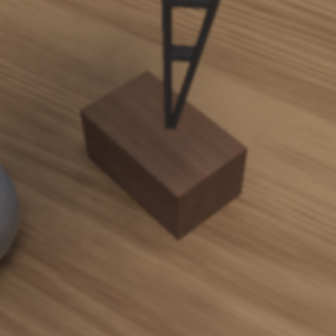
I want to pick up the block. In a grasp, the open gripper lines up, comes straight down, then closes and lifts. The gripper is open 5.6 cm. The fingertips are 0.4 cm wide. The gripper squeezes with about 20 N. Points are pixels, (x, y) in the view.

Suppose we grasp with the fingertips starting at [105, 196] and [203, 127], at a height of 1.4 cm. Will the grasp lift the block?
Yes.
